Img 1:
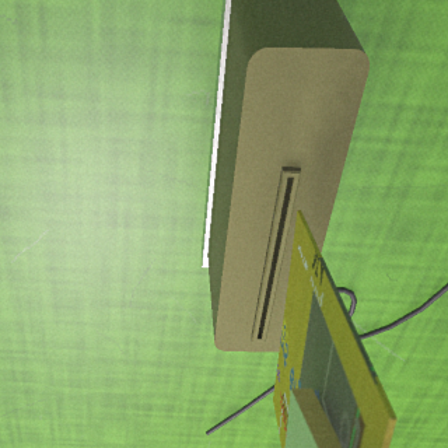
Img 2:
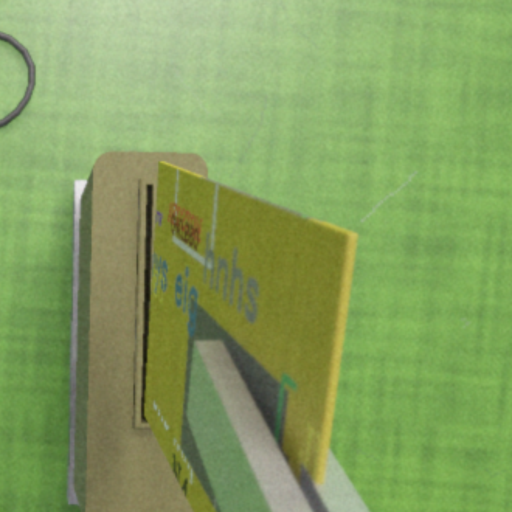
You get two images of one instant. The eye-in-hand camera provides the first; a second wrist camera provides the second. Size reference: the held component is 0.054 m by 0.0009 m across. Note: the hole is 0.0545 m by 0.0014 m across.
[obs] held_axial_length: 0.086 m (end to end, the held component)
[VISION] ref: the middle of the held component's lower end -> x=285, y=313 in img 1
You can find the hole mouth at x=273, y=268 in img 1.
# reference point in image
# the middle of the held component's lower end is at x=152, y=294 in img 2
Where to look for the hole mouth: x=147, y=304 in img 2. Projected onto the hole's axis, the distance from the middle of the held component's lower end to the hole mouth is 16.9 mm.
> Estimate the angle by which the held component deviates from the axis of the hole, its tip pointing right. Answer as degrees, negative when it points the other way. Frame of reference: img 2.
-3
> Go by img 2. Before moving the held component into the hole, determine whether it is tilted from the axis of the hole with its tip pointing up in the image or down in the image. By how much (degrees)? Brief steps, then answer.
Tip at x=152, y=294
50 mm back along its center line: x=221, y=374
If it were straight, that would be at x=207, y=280
The difference has a component of 94.8 px down in the image
At about 6.8 px/mm, that's 94.8 / 6.8 = 13.9 mm
Its back end leans asin(13.9 / 50) = 16° that way, so its tip points up in the image
Answer: 16° up
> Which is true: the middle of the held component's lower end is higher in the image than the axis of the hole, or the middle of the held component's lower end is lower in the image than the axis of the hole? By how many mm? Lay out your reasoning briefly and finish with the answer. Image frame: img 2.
Tip at x=152, y=294, hole at x=147, y=304
Gap along the axis ≈ 16.9 mm
Pushed straight in, it lands at x=141, y=297
Its miss has a component of 6.9 px up in the image
Scale that way ≈ 4.37 px/mm
Offset = 6.9 / 4.37 = 1.6 mm
Answer: 1.6 mm higher
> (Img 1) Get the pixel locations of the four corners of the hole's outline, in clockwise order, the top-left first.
x=287, y=180, x=293, y=181, x=262, y=336, x=257, y=336
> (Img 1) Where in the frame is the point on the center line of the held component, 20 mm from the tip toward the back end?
x=295, y=350
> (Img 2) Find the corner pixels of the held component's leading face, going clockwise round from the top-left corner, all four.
x=157, y=168, x=162, y=168, x=148, y=408, x=144, y=408
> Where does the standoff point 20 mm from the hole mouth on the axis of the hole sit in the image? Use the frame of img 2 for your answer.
x=161, y=301
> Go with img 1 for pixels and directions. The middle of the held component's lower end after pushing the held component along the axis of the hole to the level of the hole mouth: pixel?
x=277, y=272
